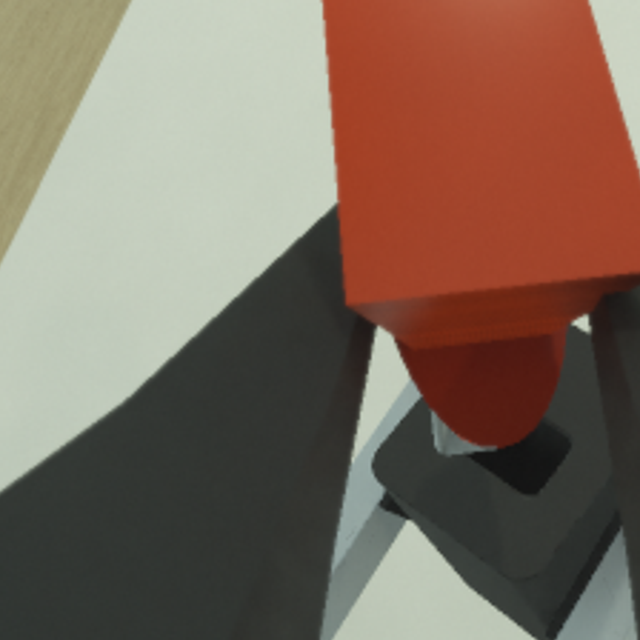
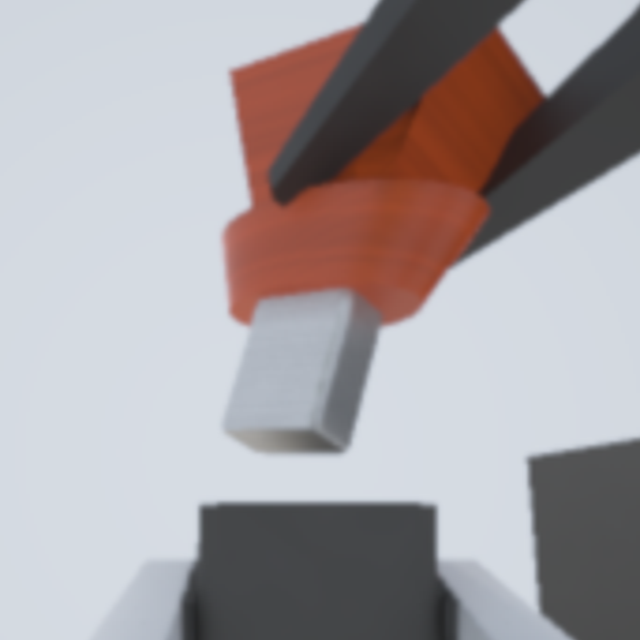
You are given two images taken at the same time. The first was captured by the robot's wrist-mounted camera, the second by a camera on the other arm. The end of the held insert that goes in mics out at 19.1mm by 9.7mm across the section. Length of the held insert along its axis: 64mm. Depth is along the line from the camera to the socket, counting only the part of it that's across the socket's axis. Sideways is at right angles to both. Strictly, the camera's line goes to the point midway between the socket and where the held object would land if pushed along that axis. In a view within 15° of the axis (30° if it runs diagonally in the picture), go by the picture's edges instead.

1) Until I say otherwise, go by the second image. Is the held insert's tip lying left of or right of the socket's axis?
Left
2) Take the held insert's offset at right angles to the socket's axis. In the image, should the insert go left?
No
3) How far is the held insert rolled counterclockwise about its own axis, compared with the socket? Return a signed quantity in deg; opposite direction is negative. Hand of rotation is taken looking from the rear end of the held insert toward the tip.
-41.7
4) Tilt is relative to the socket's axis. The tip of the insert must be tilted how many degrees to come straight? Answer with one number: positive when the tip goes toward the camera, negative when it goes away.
-10.8°
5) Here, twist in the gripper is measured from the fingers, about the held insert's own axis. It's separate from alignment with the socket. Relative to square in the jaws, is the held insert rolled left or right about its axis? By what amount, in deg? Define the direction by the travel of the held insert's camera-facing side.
9.0 deg right
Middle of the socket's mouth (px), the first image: (501, 435)
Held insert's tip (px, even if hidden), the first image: (463, 390)
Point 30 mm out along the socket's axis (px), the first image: (433, 325)
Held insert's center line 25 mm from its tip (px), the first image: (465, 293)
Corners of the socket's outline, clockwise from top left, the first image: (473, 376), (575, 440), (531, 499), (430, 429)
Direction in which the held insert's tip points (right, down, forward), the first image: [-0.03, 0.63, 0.78]
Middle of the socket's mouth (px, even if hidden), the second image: (306, 509)
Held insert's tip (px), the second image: (282, 441)
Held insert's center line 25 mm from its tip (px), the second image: (324, 291)
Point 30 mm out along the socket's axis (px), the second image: (305, 307)
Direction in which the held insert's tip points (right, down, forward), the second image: [-0.26, 0.92, -0.29]
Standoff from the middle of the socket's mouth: 9.9 mm
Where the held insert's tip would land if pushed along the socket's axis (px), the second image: (282, 509)
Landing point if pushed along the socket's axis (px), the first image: (483, 423)
